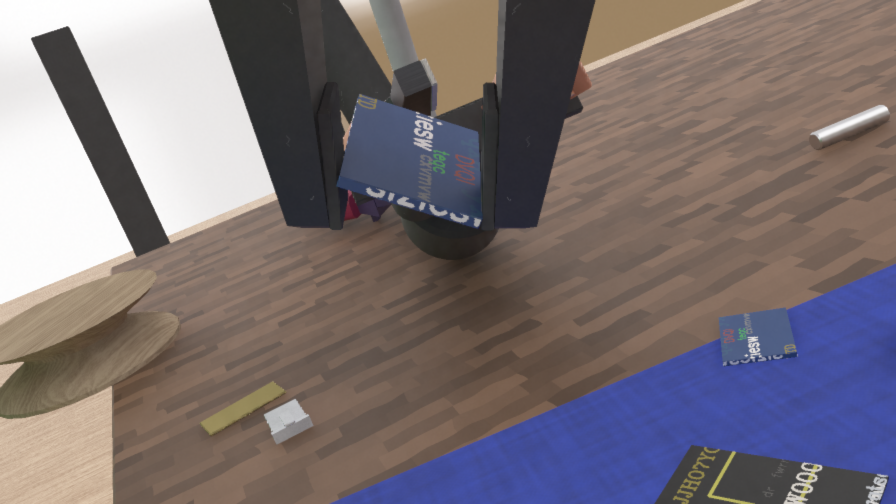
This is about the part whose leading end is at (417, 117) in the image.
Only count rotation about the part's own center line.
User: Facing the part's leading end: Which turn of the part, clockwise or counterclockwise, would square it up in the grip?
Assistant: clockwise
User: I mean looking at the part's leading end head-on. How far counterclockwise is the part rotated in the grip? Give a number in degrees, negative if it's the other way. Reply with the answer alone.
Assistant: 19
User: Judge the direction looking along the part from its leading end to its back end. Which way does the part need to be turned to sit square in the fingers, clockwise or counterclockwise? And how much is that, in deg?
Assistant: 19 degrees clockwise
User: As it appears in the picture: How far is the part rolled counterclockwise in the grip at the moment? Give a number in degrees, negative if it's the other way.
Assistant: -19
